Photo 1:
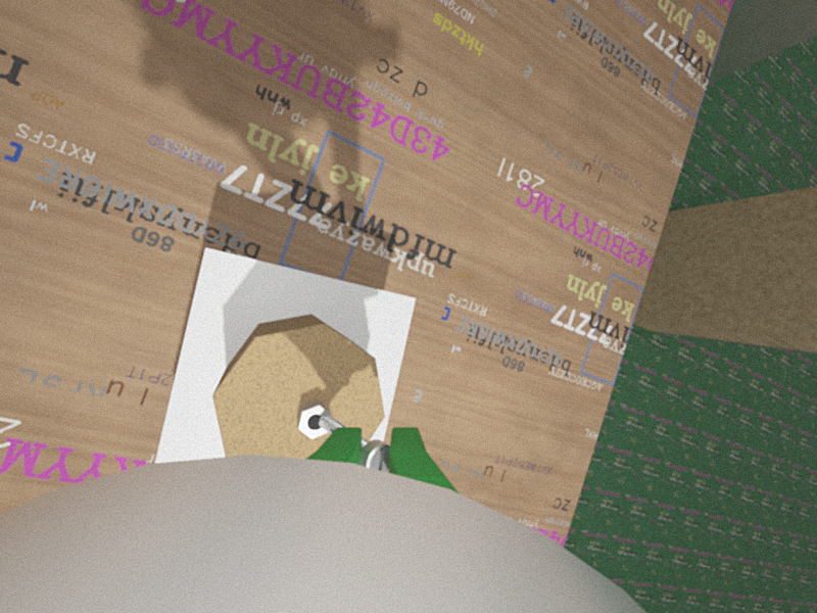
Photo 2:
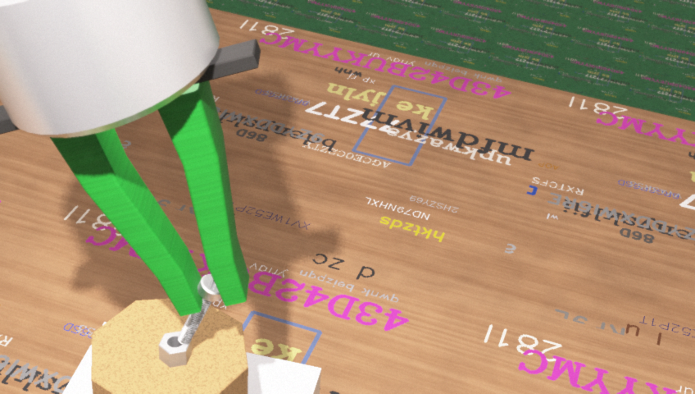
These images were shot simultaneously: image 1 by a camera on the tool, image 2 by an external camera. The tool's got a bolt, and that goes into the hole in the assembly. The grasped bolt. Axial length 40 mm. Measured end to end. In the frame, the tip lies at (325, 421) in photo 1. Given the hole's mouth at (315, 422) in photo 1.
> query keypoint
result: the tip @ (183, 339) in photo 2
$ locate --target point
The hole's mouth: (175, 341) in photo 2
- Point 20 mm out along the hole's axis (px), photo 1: (321, 440)
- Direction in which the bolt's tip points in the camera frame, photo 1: [-0.65, -0.12, 0.75]
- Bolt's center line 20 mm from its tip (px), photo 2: (198, 312)
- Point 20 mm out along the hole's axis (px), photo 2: (173, 309)
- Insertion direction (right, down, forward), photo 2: [-0.07, 0.79, 0.61]
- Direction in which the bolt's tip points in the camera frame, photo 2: [-0.41, 0.68, 0.60]
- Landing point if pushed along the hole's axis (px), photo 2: (183, 341)
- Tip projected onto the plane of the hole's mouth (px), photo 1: (324, 420)
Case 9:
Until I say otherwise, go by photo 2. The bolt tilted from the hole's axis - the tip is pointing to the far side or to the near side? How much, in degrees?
7° to the far side
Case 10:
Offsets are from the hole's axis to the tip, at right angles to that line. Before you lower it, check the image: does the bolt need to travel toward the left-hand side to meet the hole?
Yes
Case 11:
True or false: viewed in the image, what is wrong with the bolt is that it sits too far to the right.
True
